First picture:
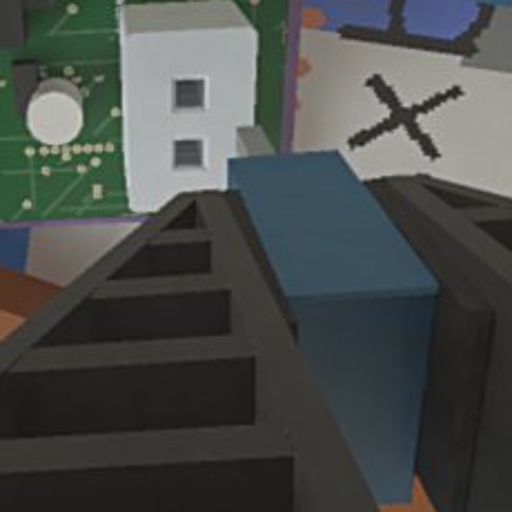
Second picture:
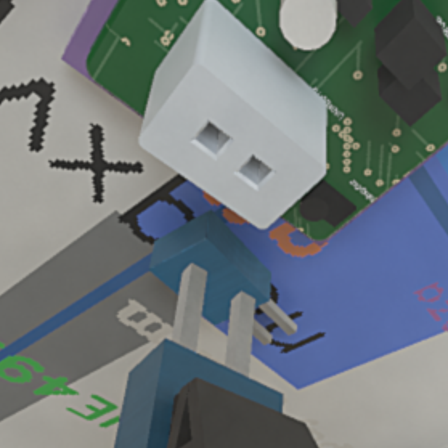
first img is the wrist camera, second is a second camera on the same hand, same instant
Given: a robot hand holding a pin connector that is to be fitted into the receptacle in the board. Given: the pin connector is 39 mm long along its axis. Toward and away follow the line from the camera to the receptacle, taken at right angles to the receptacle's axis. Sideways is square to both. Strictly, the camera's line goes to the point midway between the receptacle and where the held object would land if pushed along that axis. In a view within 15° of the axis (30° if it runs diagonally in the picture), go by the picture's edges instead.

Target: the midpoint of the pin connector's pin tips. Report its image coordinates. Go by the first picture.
(247,173)
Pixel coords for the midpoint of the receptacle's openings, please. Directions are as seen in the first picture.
(190,124)
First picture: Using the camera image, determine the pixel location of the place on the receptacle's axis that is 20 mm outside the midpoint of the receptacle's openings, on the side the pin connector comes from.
(210,186)
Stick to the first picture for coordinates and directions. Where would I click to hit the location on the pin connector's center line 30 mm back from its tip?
(318,333)
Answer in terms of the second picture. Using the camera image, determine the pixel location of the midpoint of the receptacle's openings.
(234,157)
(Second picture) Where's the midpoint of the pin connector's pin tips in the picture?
(219,286)
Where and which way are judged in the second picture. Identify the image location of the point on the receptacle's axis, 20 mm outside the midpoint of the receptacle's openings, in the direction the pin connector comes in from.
(222,253)
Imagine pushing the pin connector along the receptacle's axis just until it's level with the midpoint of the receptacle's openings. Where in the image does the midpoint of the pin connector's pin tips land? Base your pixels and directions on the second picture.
(232,180)
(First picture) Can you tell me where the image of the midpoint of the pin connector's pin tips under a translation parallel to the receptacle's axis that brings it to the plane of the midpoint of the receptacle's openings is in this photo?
(217,106)
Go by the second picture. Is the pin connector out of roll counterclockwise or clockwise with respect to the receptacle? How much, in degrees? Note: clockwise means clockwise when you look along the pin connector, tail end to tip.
Counterclockwise, 2 degrees
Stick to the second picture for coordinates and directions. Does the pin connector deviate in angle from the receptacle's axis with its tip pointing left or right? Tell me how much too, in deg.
0 degrees
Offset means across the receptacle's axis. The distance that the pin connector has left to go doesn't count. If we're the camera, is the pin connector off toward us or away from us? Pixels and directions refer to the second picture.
away from us
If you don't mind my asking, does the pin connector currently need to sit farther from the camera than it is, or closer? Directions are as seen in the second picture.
closer
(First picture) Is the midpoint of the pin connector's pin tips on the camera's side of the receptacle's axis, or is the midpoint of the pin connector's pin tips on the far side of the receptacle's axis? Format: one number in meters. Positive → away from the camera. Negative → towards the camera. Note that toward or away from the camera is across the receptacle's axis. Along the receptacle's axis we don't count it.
-0.0009
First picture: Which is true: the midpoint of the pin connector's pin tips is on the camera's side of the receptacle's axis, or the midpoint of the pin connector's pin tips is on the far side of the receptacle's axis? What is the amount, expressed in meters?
Camera's side, 0.0009 m
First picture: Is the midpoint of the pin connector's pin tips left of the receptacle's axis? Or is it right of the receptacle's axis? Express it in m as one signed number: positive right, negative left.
0.0040
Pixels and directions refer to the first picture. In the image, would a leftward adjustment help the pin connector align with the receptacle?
Yes
